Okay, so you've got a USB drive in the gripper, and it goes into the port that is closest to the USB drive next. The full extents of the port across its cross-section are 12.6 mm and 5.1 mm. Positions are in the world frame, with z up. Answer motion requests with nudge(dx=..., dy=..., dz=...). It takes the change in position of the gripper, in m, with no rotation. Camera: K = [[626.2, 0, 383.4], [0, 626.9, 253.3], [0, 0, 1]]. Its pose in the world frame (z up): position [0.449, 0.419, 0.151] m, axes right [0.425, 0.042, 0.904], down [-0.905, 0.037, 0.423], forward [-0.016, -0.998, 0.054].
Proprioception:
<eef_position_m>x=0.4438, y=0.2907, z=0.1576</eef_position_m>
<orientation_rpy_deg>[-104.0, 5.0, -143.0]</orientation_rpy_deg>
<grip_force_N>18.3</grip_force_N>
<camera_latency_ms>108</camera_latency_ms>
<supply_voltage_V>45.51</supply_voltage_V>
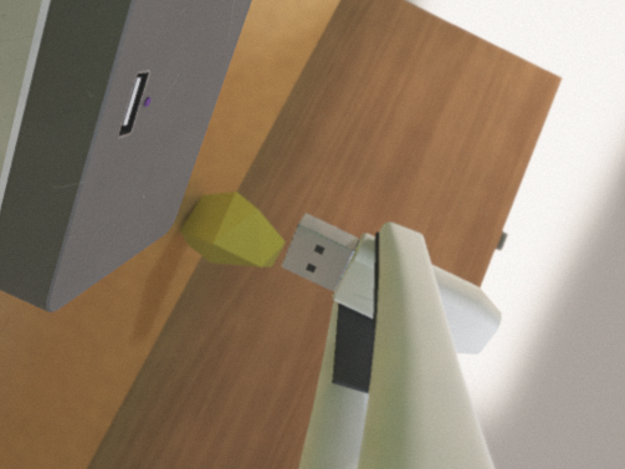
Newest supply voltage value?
45.51 V
